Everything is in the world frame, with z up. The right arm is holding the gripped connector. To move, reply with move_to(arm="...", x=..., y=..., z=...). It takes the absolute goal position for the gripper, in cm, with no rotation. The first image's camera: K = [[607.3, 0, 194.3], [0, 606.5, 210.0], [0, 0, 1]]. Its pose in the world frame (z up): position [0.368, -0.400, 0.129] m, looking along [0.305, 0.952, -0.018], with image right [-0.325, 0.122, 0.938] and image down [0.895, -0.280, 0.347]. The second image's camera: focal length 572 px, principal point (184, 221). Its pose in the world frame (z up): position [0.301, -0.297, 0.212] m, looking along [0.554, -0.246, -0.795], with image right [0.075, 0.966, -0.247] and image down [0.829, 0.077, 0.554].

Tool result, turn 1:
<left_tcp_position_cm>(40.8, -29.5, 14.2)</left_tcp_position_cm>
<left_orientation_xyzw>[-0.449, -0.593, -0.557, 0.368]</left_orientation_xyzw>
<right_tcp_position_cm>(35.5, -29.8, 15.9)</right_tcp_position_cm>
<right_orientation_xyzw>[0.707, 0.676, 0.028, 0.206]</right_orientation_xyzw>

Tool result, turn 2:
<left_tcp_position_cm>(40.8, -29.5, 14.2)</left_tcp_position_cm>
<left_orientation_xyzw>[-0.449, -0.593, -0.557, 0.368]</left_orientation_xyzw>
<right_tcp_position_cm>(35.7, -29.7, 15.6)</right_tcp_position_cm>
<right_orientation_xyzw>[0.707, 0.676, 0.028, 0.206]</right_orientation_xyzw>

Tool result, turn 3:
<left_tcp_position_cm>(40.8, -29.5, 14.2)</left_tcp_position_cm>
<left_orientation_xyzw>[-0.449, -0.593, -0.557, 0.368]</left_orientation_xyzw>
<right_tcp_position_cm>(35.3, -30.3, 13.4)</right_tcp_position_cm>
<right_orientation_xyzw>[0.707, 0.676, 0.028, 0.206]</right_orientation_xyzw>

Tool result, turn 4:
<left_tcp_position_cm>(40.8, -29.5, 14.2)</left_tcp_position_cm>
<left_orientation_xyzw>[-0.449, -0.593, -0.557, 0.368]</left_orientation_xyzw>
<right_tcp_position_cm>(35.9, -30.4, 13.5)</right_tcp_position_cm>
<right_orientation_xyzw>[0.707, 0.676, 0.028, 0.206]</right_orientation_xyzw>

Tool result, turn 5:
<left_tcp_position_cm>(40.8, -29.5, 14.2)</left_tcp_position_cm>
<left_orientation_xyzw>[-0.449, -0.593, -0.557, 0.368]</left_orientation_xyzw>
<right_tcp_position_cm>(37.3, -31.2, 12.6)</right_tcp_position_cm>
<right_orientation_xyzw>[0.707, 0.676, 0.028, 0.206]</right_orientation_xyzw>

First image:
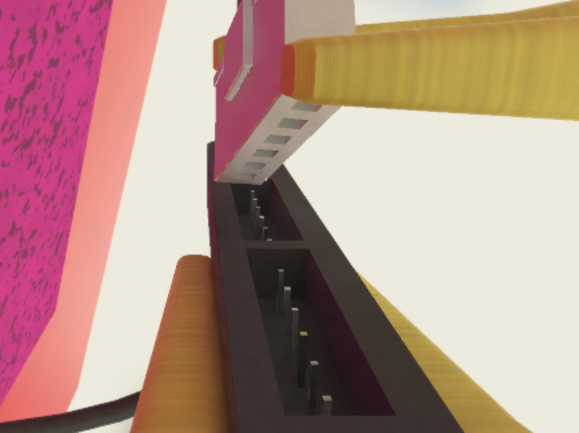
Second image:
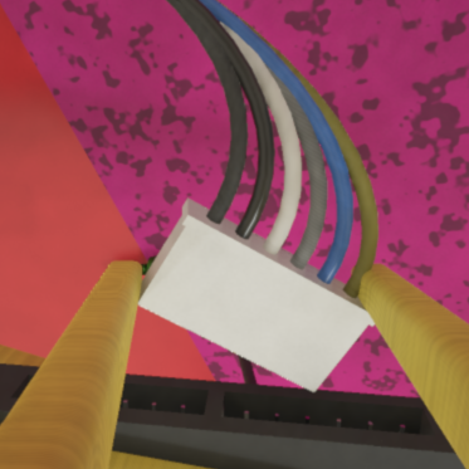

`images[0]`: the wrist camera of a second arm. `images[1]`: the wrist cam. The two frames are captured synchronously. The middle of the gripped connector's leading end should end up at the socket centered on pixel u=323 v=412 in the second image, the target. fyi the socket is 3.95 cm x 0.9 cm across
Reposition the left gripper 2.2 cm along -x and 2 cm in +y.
move_to(arm="left", x=38.6, y=-27.5, z=14.2)
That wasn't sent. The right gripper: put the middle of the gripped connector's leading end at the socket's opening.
move_to(arm="right", x=38.7, y=-29.3, z=12.9)
